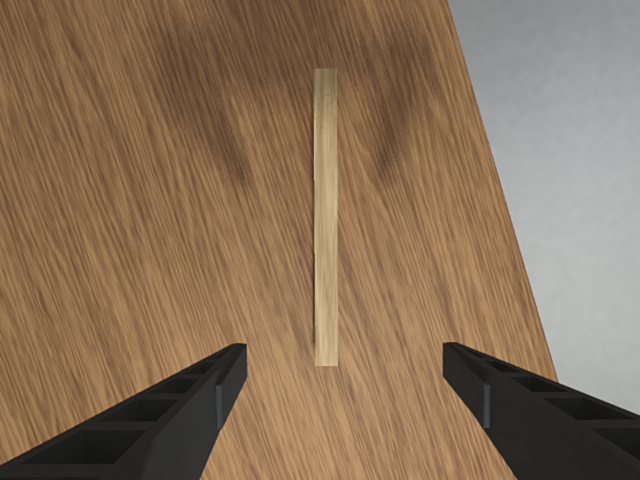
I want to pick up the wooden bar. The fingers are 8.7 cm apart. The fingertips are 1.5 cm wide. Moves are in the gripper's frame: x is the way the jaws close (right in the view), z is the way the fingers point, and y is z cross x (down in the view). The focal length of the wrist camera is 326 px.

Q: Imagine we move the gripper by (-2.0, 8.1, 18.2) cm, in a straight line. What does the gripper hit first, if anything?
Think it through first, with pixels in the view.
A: Path of the gripper's tip: (344, 359) to (312, 363)
Height above the table: 17.3 cm to -0.9 cm
After 19.1 cm, a finger hits the table at (358, 370).
Answer: The table
